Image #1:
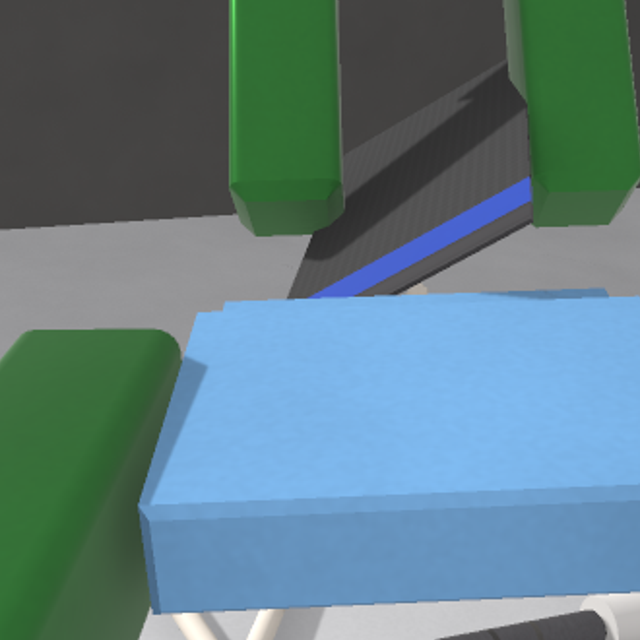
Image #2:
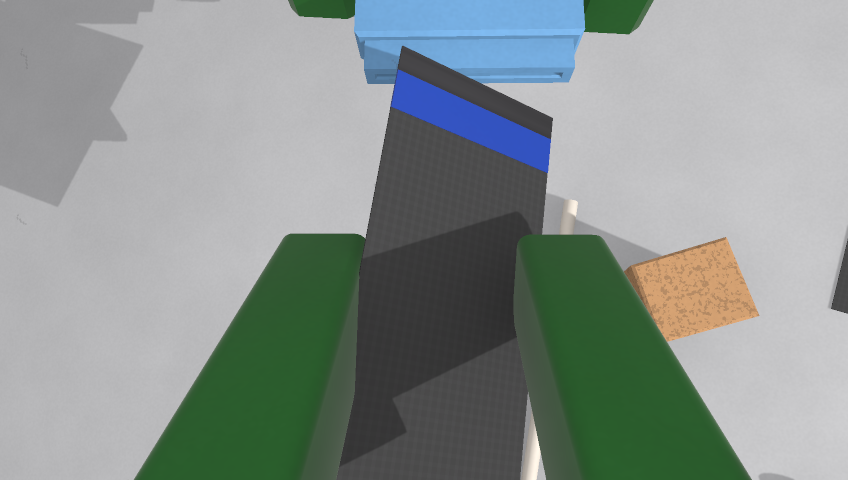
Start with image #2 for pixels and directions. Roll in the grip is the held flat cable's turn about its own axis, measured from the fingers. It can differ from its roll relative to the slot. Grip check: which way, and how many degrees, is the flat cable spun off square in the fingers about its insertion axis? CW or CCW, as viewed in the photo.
CW 31.5°
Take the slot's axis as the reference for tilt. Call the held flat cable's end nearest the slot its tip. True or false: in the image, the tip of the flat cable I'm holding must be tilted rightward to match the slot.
False
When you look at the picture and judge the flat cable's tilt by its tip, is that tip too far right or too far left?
The tip is too far right.
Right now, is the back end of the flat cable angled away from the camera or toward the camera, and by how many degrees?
Toward the camera, 4.4 degrees
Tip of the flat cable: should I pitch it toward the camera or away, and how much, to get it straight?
Toward, 4.4°
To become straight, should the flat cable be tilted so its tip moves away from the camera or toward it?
It should be tilted so its tip moves toward the camera.
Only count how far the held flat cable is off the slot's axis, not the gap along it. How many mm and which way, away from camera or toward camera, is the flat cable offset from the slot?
1.2 mm toward the camera.
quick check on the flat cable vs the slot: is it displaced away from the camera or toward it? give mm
toward the camera, 1.2 mm
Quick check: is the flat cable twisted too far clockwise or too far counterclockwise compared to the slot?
clockwise
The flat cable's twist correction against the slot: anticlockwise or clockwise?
The twist correction is anticlockwise.
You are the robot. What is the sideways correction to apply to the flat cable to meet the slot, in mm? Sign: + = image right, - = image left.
-2.2 mm
